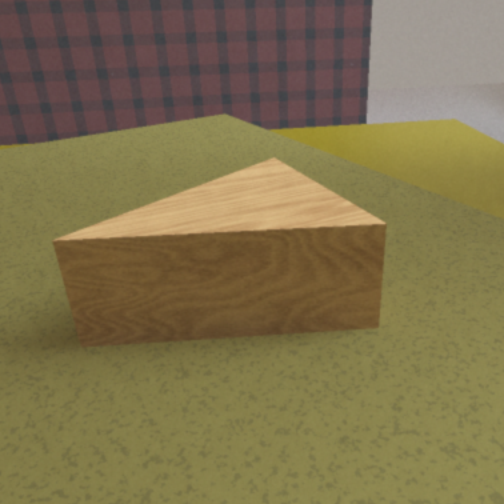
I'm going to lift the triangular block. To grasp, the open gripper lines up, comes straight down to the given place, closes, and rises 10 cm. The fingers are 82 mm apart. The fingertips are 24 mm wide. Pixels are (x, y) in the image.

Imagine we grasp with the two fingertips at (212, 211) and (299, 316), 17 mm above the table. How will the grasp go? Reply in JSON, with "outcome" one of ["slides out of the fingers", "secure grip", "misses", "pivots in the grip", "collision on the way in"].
{"outcome": "secure grip"}
